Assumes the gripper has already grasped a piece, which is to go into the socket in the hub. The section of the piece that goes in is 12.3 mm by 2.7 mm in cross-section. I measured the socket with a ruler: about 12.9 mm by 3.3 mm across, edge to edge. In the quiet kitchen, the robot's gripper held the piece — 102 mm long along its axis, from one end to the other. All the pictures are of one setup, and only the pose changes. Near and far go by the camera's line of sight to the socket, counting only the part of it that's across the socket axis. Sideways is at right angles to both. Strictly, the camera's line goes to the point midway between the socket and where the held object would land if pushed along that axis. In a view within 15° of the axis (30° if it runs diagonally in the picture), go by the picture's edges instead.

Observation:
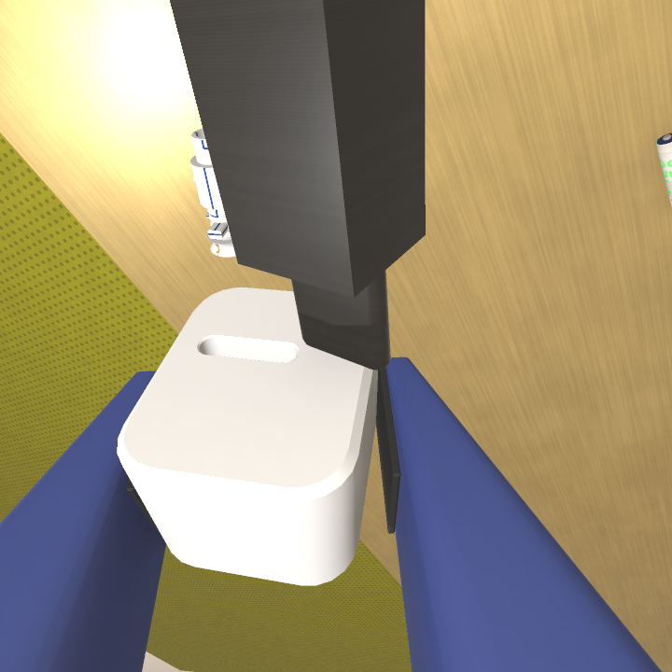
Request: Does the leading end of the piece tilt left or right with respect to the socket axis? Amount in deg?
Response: 4° right
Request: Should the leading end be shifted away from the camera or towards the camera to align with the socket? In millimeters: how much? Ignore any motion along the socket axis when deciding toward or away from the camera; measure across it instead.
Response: 4.4 mm away
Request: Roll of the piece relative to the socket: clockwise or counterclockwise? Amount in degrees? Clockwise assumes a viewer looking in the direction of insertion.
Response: 25° clockwise
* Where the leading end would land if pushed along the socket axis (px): (345, 361)
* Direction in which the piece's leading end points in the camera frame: [0.11, 0.79, 0.60]
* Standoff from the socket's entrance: 1.8 mm

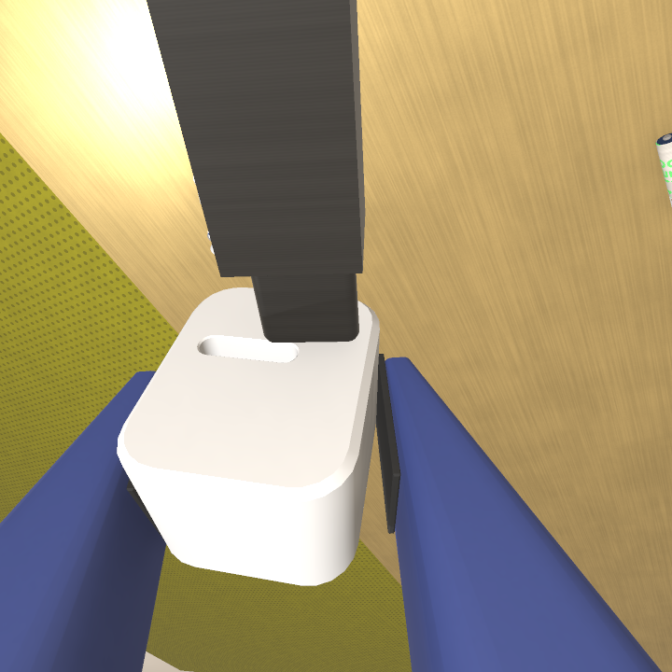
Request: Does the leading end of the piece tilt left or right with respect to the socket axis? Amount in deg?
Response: 2° right
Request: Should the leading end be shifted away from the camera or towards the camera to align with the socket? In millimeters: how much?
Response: 0.2 mm towards
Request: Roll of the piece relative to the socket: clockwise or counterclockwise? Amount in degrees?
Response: 6° counterclockwise
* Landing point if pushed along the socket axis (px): (312, 338)
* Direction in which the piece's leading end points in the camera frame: [0.08, 0.76, 0.64]
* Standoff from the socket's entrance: 0.4 mm

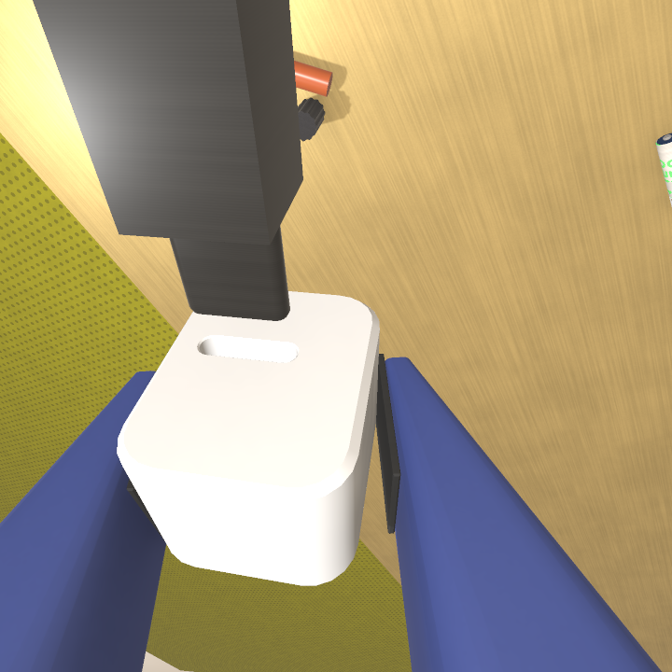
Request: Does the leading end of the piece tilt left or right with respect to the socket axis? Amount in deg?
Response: 0°
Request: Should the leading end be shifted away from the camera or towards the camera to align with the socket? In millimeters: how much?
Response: 0.0 mm
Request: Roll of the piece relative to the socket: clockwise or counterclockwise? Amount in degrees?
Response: 0°
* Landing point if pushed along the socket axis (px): (247, 348)
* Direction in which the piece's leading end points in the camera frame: [0.03, 0.74, 0.67]
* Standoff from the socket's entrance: 6.2 mm

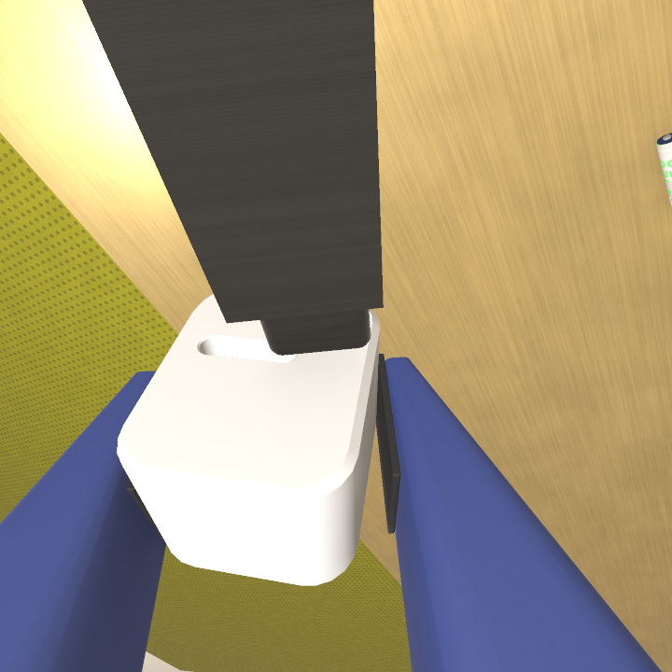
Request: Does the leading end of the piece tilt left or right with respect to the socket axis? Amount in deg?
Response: 6° right
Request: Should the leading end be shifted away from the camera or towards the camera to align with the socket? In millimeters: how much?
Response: 3.0 mm away
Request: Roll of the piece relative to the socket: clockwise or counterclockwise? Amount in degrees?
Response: 12° counterclockwise
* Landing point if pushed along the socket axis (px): (321, 354)
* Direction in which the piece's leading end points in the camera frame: [0.10, 0.59, 0.80]
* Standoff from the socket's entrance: 2.0 mm

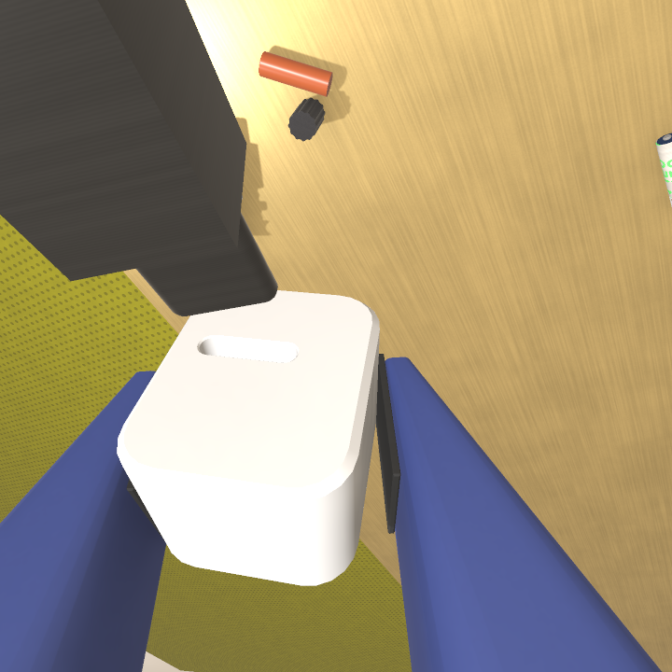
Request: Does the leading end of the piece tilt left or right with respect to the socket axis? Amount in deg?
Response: 15° right
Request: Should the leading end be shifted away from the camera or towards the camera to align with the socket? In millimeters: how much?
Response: 2.3 mm away
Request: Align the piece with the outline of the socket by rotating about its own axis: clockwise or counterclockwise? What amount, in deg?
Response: 11° clockwise
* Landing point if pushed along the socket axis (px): (240, 363)
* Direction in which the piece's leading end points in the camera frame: [0.22, 0.53, 0.82]
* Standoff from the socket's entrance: 9.8 mm

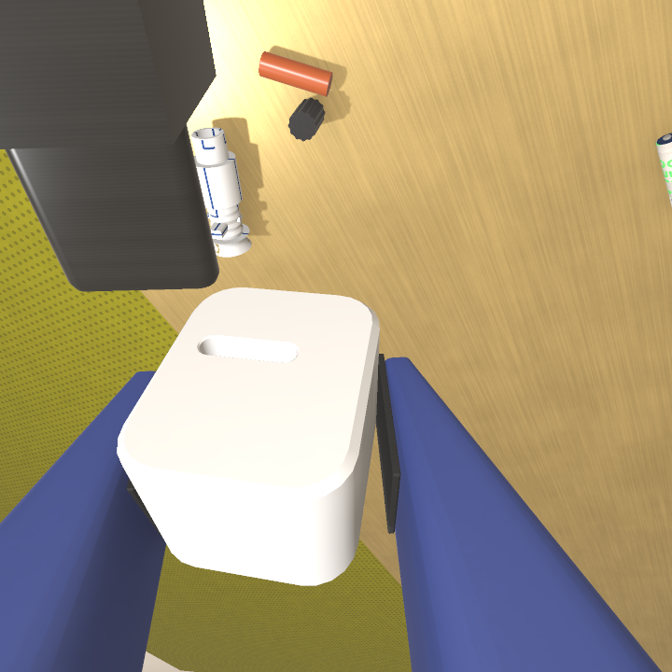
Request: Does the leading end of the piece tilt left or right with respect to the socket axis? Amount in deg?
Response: 0°
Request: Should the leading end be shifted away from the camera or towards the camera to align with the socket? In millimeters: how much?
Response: 10.0 mm away
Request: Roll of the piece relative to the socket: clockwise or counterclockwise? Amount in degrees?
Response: 10° counterclockwise
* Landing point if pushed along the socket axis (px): (197, 426)
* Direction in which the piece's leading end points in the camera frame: [0.03, 0.74, 0.67]
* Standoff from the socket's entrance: 19.3 mm

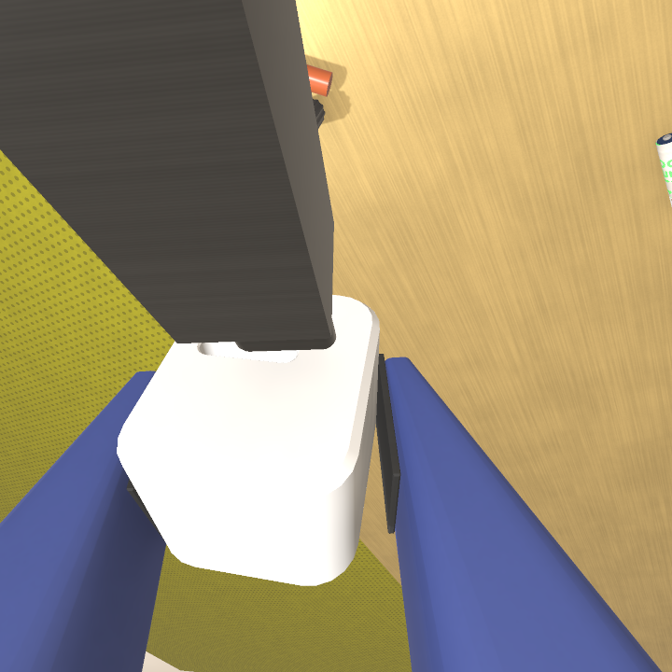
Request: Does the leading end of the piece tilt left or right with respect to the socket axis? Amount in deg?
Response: 9° right
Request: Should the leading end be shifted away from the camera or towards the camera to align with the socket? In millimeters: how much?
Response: 2.1 mm away
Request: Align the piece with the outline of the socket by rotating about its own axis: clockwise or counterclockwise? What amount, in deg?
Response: 8° clockwise
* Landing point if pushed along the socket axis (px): (288, 353)
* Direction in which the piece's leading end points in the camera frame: [0.11, 0.45, 0.89]
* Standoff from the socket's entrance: 2.1 mm

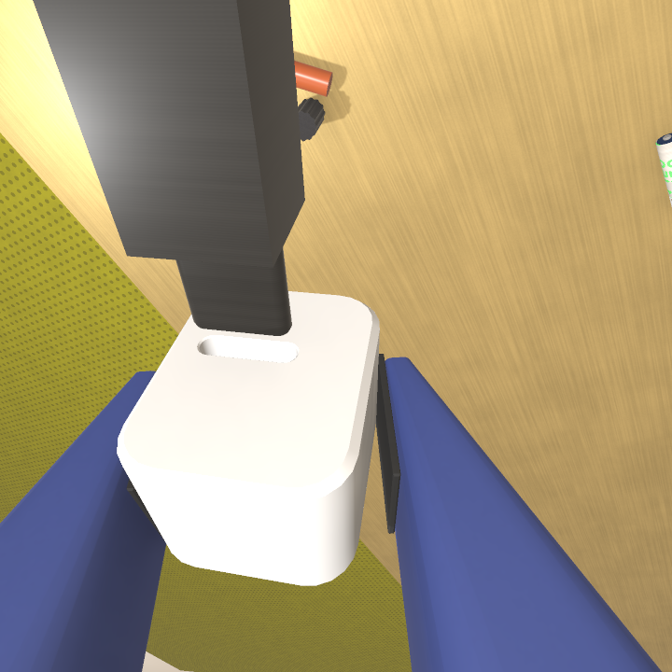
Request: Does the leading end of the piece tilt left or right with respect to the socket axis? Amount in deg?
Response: 0°
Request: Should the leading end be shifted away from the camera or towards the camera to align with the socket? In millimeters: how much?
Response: 0.0 mm
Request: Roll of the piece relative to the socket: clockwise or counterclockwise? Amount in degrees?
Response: 0°
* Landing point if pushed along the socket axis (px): (247, 348)
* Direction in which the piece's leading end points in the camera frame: [0.03, 0.74, 0.67]
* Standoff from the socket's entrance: 3.9 mm
